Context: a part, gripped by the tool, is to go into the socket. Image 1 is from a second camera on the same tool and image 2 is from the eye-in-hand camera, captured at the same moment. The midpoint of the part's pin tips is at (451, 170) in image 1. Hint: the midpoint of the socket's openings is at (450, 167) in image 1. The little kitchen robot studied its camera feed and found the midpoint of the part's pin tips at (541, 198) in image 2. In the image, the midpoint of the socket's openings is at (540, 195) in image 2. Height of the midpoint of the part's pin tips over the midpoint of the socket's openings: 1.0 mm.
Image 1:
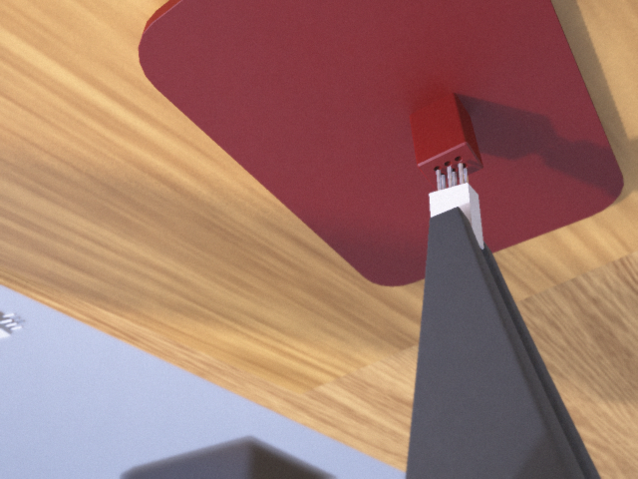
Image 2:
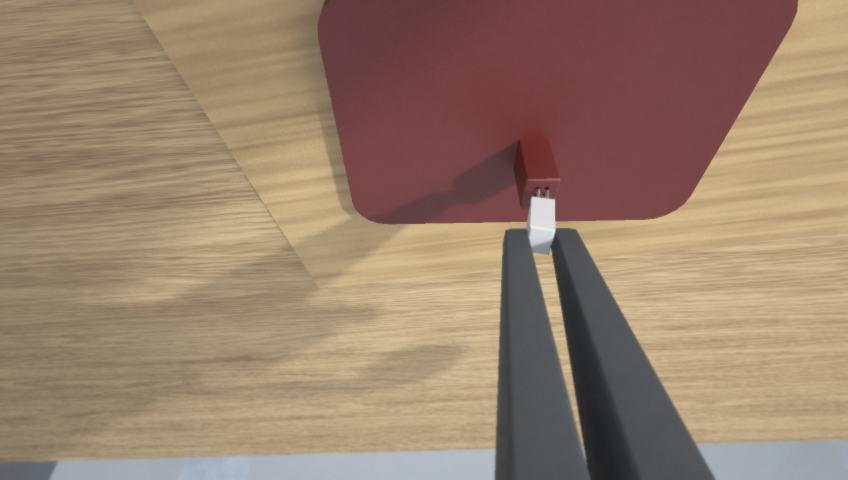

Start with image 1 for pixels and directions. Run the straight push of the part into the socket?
No. Tilt the part's tail end 5.7° to the right and 14.0° toward the viewer, pivoting on its tip. Then guide it straight in.

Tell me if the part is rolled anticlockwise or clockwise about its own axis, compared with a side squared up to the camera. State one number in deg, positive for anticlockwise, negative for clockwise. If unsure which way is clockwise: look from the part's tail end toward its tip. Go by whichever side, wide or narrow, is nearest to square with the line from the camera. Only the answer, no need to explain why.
20.0
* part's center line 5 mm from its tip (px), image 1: (453, 190)
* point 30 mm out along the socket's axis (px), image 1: (473, 278)
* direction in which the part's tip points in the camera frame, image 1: [0.02, -0.91, 0.41]
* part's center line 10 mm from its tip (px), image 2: (540, 219)
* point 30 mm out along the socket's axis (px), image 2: (560, 283)
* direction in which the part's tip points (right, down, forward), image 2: [0.21, -0.64, 0.74]
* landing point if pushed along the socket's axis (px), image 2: (540, 195)
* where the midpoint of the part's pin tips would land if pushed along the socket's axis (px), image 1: (450, 167)

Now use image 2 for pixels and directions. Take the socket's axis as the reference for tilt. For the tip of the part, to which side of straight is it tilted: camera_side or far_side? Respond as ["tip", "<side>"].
["tip", "far_side"]

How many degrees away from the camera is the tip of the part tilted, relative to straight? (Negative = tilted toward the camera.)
12.8°
